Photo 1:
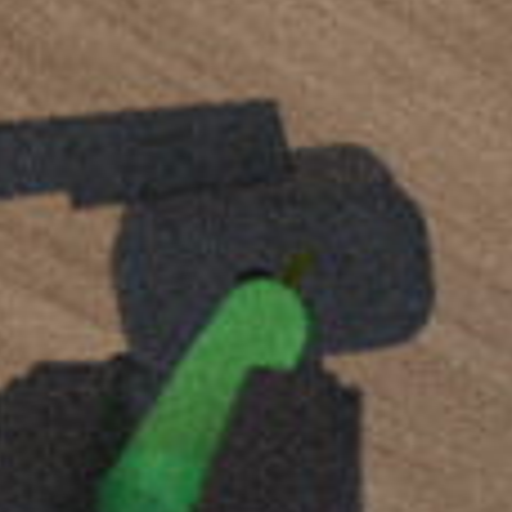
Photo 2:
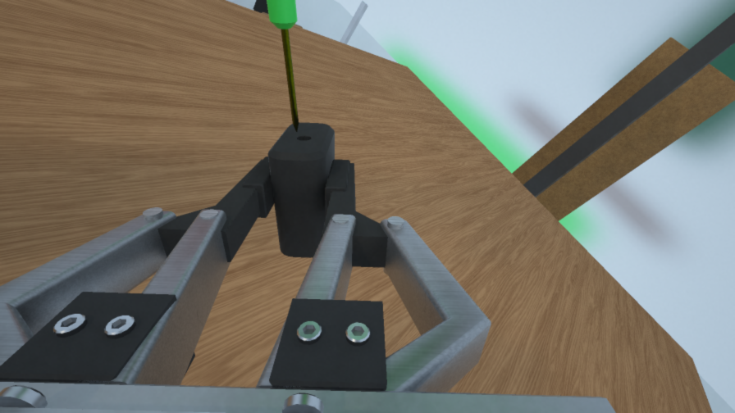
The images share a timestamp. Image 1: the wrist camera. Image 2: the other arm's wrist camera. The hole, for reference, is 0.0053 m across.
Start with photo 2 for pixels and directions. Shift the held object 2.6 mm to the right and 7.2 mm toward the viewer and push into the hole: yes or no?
No. Tilt the held object's back end 2 degrees to the right and 9 degrees away from the viewer, pivoting on its tip. Then make that move, and slide it straight in.
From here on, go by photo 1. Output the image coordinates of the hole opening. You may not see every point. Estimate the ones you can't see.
[256, 290]
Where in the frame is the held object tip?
[304, 249]
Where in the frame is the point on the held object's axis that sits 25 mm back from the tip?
[279, 294]
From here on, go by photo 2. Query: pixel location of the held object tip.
[296, 131]
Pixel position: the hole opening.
[304, 138]
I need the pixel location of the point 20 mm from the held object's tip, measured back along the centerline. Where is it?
[290, 80]
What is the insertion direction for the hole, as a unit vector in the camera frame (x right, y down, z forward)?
[-0.04, 0.86, 0.52]
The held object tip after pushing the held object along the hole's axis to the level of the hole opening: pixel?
[296, 132]
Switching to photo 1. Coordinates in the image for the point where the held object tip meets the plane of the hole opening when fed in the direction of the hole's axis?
[304, 249]
